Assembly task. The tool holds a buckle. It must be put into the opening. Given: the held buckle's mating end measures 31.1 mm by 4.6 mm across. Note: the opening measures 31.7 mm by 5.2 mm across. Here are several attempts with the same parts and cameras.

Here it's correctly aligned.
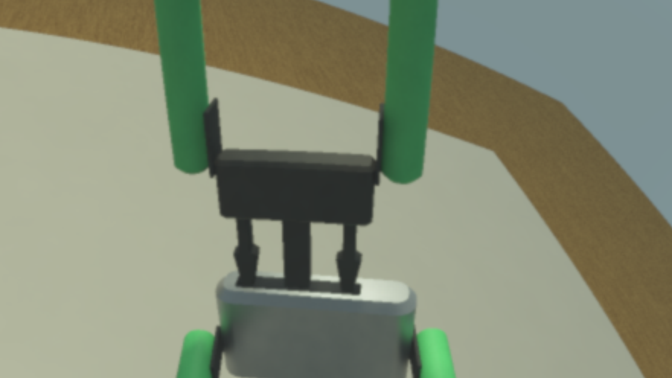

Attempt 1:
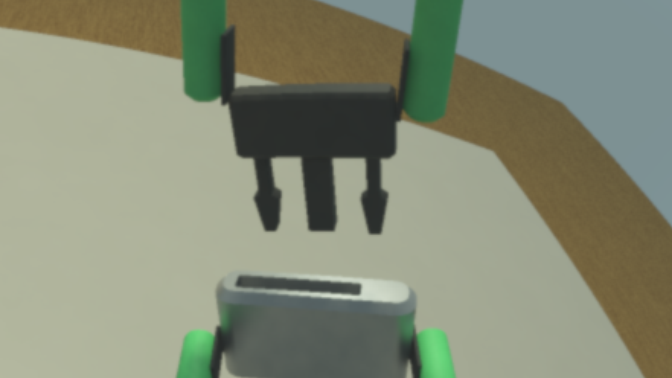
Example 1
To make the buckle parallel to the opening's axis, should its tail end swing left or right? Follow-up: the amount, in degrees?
5 degrees right
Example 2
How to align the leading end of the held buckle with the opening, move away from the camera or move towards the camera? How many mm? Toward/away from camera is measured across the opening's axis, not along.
2 mm towards
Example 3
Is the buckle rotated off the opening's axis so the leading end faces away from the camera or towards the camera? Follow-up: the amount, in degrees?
0 degrees
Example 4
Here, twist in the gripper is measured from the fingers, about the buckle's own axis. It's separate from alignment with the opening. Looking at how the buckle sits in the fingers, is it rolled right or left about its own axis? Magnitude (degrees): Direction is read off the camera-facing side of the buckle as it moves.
3 degrees left
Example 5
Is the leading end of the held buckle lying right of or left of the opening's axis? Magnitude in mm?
6 mm right
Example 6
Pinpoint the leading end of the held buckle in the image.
[323, 227]
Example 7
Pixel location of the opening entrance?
[298, 284]
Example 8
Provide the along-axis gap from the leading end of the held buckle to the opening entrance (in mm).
16

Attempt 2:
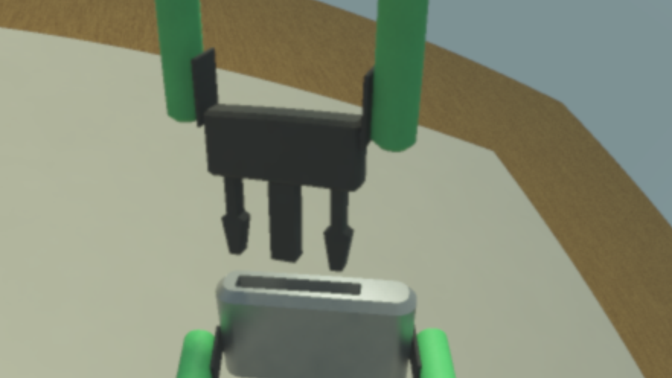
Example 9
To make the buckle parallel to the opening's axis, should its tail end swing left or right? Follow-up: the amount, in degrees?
0 degrees
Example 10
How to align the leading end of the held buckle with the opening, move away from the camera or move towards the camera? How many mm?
5 mm away
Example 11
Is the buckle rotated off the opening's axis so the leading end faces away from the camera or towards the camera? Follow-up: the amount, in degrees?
7 degrees towards
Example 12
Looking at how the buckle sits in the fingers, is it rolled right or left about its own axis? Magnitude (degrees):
0 degrees
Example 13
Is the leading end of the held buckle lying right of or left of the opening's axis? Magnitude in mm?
3 mm left
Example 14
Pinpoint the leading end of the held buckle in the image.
[286, 258]
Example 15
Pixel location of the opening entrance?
[298, 284]
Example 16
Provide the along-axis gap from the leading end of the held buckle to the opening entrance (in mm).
12

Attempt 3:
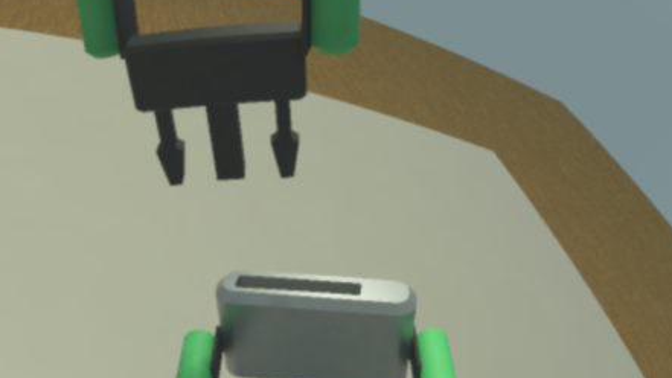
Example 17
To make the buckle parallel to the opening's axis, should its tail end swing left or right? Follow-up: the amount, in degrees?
2 degrees right
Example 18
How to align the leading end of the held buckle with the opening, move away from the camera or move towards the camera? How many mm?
3 mm towards
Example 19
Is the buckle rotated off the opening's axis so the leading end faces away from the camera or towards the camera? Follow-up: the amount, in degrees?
8 degrees away
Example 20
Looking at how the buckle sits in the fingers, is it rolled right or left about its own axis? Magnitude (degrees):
9 degrees right
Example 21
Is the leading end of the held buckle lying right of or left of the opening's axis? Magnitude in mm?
14 mm left
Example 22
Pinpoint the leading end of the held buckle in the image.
[231, 175]
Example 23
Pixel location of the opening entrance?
[298, 284]
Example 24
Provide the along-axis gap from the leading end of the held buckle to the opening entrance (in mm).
31

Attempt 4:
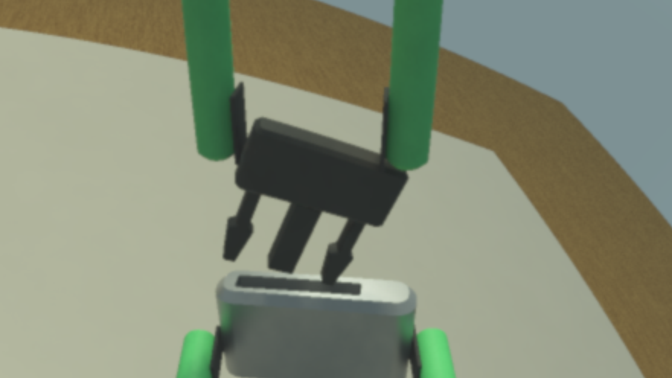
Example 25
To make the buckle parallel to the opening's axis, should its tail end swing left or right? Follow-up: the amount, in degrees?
22 degrees left
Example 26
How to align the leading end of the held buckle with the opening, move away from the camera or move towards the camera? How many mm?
2 mm away
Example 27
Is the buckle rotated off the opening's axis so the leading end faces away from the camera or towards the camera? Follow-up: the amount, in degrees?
2 degrees away
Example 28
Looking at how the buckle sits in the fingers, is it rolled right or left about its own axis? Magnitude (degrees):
13 degrees right
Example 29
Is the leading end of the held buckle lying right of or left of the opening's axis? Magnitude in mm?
5 mm left
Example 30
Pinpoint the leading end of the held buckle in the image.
[278, 266]
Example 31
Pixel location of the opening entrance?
[298, 284]
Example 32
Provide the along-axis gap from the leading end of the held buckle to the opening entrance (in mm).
7

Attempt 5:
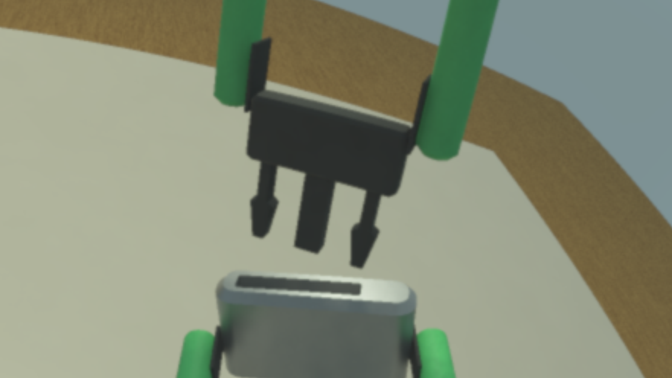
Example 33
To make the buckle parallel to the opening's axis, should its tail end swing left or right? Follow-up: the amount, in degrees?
9 degrees left
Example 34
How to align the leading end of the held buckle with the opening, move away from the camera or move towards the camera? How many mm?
0 mm
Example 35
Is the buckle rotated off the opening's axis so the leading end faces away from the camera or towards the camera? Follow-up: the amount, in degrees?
3 degrees towards
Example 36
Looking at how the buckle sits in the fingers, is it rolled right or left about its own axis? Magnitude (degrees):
0 degrees
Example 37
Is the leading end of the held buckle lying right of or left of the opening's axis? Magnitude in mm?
3 mm right
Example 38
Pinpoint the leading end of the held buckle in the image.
[308, 247]
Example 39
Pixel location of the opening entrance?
[298, 284]
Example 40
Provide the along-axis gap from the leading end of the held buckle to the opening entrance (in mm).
11

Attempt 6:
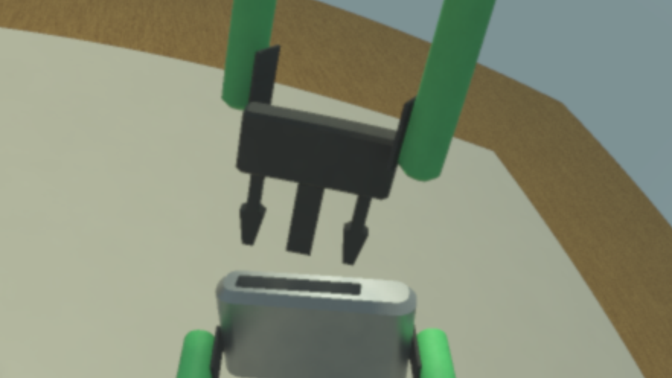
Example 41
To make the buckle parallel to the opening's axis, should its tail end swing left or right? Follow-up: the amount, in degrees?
10 degrees left
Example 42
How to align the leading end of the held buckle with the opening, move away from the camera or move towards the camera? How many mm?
3 mm towards
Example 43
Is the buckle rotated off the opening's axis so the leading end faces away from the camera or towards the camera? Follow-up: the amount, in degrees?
1 degree away
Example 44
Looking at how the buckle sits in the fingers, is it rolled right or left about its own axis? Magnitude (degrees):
23 degrees right
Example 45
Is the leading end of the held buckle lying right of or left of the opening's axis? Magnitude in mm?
0 mm
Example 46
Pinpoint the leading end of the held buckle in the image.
[298, 249]
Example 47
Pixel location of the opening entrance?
[298, 284]
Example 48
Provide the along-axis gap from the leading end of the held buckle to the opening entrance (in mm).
9

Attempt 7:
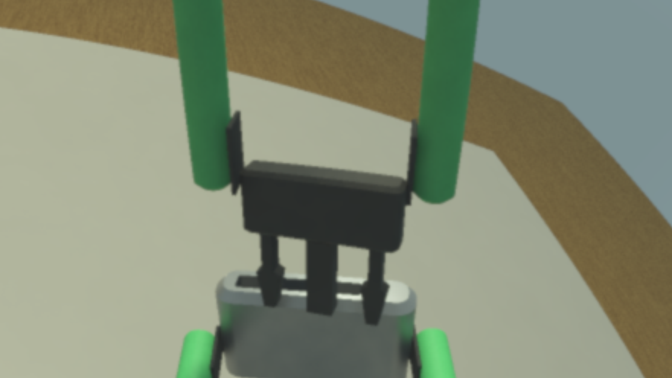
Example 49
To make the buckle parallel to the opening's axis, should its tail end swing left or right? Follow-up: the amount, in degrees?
0 degrees
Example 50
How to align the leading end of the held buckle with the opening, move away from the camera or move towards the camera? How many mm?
11 mm away
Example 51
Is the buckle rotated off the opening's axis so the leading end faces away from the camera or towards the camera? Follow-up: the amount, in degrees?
5 degrees towards
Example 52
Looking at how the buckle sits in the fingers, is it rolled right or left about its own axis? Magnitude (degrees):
11 degrees left
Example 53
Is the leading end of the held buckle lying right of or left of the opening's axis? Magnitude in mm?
6 mm right
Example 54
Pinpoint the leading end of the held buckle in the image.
[321, 310]
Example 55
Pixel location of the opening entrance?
[298, 284]
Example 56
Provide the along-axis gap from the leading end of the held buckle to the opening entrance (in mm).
1
